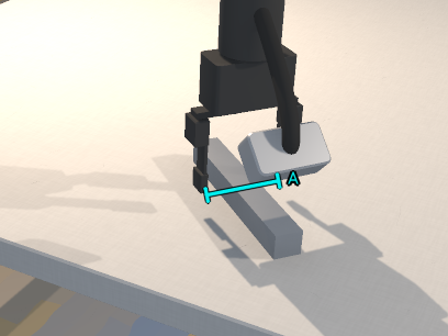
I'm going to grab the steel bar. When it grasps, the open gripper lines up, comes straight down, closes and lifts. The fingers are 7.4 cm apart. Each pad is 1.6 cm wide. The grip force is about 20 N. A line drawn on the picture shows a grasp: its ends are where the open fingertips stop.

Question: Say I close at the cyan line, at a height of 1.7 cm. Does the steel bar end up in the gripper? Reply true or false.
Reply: true
